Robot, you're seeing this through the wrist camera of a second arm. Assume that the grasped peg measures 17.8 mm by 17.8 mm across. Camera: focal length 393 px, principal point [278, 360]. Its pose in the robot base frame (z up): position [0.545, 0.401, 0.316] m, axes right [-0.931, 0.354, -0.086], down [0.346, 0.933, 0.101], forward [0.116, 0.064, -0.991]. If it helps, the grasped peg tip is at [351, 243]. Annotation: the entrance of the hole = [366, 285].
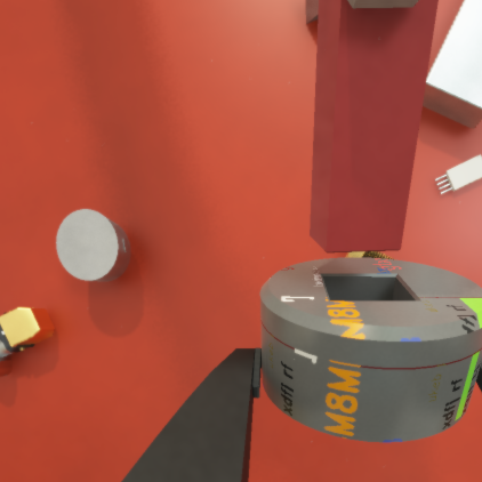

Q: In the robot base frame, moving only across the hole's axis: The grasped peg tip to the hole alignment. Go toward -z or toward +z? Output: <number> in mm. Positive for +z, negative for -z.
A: +2
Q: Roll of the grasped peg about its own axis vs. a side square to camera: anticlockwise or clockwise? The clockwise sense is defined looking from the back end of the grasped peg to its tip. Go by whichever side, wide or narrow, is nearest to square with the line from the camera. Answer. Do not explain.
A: anticlockwise
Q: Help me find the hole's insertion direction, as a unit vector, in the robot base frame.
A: [0.36, 0.85, -0.39]
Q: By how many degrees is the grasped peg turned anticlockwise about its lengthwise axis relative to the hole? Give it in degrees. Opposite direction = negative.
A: +8
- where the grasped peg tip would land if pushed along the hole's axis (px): [348, 282]
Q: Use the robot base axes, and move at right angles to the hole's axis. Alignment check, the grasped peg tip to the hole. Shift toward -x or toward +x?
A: -x
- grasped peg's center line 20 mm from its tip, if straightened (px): [360, 152]
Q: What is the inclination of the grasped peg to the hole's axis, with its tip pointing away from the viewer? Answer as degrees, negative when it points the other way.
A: 0
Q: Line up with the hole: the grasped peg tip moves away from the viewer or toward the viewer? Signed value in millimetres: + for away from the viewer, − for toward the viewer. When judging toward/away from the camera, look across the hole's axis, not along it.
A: -2
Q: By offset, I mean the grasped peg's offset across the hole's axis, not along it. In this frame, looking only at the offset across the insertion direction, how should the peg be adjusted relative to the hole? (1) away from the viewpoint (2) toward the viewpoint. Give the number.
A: 2
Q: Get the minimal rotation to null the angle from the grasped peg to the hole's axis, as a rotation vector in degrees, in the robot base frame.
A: [0, 0, 0]
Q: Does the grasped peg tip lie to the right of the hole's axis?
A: no
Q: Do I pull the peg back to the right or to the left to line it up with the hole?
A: right
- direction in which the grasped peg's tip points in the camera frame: [0.00, 0.87, 0.49]
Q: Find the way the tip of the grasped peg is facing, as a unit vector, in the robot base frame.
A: [0.36, 0.85, -0.39]
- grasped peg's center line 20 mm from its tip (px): [360, 152]
